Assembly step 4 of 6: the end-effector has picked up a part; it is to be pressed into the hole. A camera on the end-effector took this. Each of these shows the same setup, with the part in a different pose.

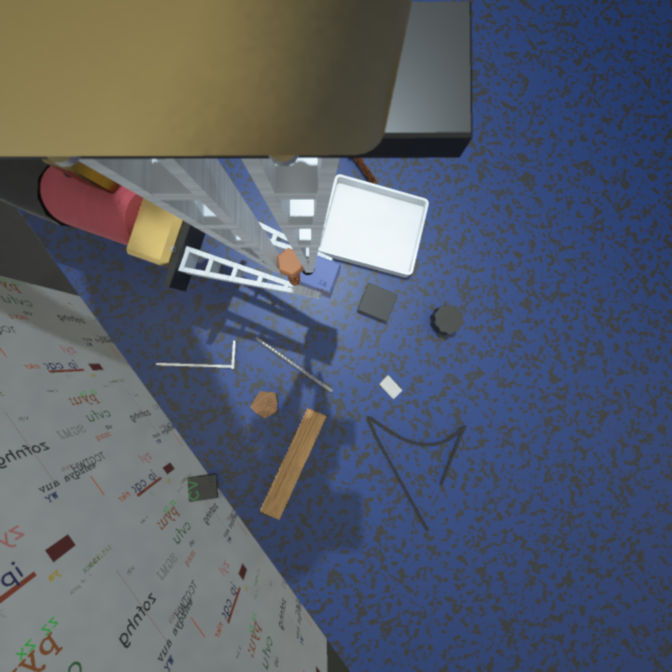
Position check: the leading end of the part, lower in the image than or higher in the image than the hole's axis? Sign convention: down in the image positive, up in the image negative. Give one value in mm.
8.5
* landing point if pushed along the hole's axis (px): (295, 280)

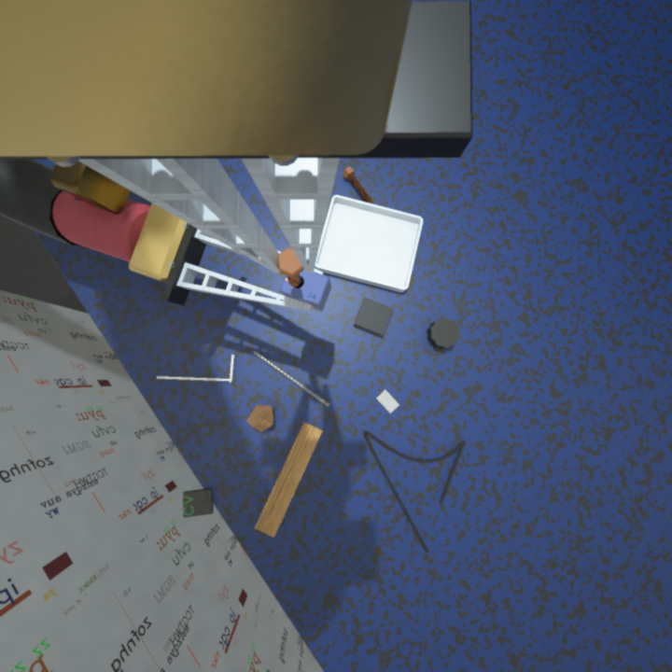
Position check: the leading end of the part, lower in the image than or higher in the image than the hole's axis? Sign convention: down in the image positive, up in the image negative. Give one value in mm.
1.8
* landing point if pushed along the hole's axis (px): (296, 284)

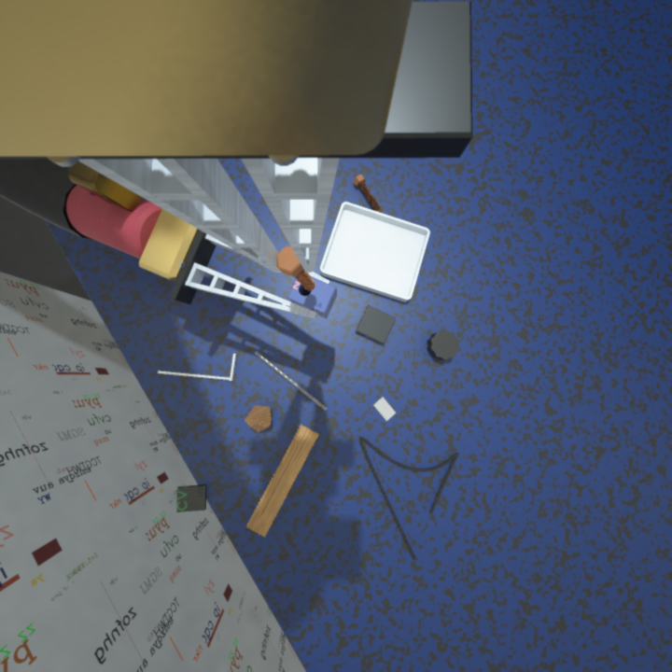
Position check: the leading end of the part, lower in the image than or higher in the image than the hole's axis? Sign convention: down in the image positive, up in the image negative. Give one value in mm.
-0.4
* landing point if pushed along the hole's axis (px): (312, 289)

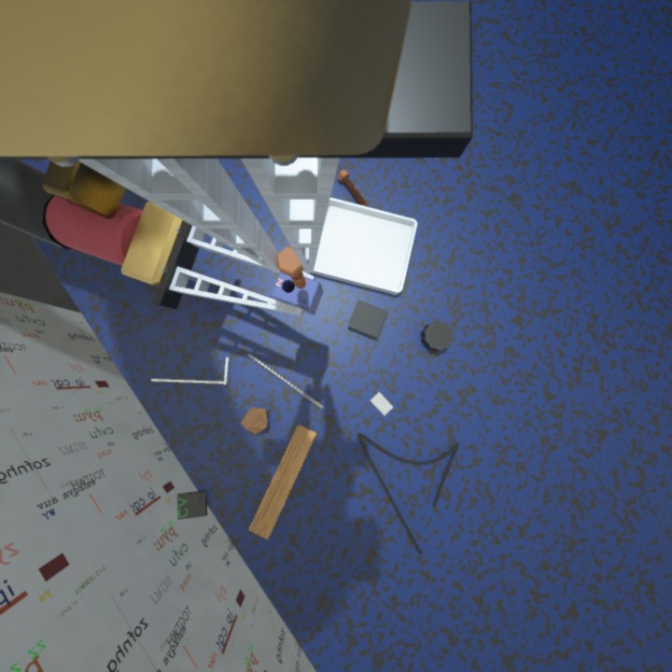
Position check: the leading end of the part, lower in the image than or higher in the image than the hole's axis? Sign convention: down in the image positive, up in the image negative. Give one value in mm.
0.2
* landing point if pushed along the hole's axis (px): (303, 286)

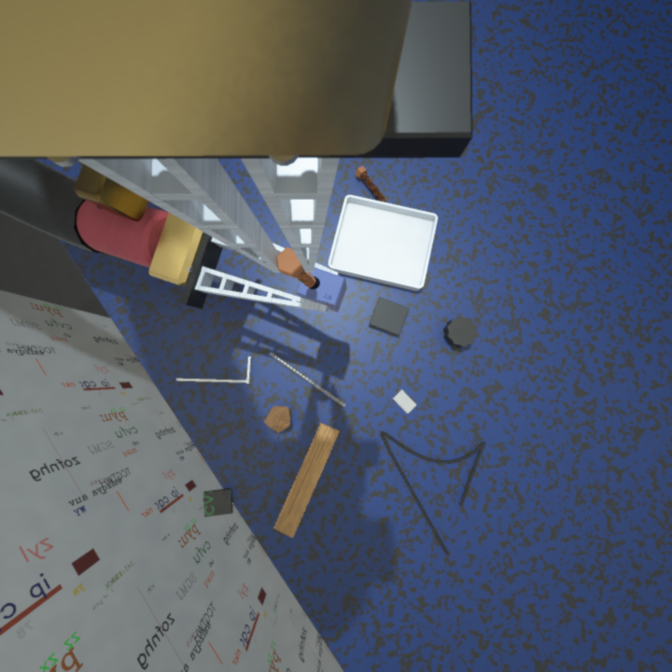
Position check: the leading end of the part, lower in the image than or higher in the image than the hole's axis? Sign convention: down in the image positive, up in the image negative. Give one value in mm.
1.2
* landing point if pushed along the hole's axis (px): (312, 284)

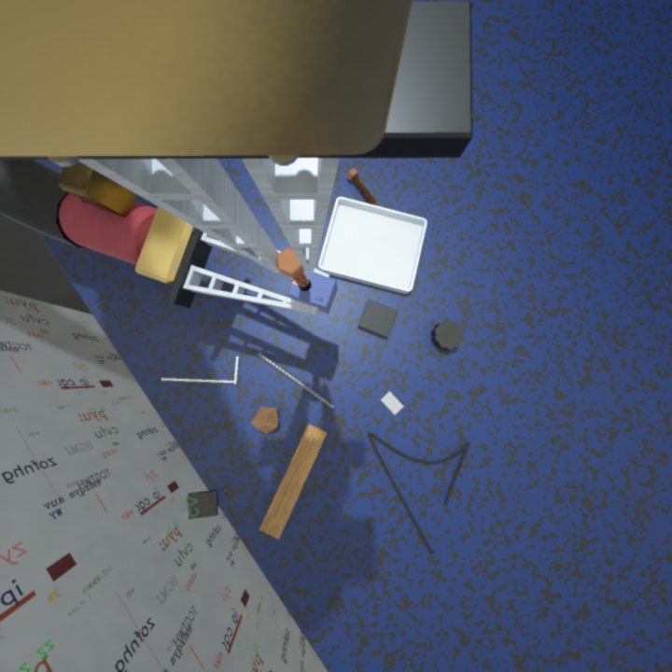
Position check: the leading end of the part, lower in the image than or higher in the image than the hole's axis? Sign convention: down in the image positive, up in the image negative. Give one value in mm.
0.0
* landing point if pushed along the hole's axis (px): (304, 284)

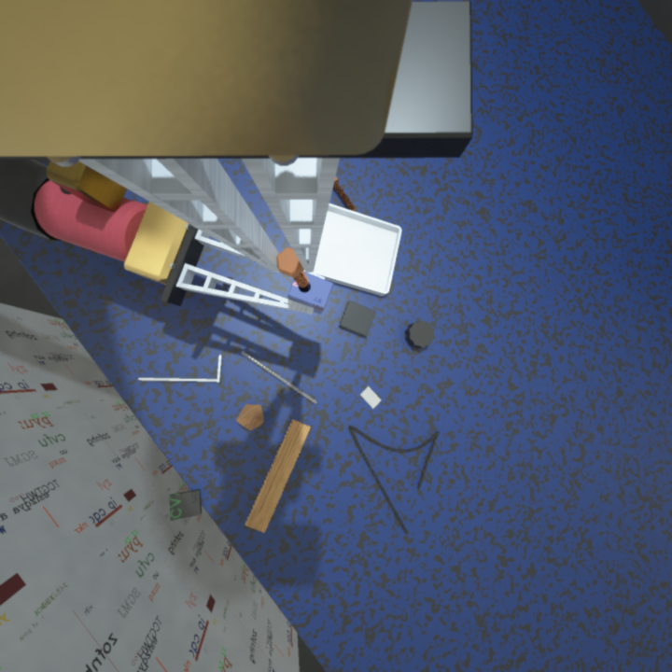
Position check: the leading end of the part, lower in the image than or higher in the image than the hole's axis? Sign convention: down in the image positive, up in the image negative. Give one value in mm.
1.2
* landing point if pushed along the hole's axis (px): (302, 288)

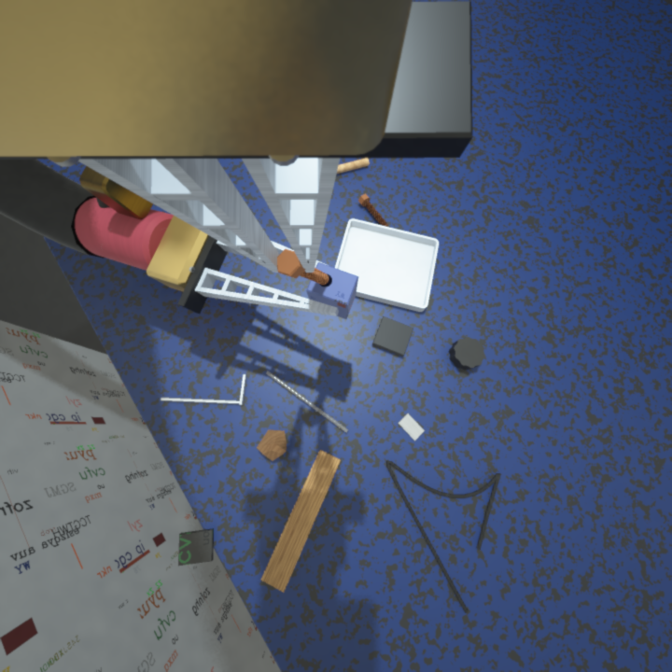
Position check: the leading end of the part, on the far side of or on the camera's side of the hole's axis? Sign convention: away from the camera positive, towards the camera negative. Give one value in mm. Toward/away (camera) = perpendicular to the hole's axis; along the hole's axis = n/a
0.9
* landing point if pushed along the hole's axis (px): (323, 279)
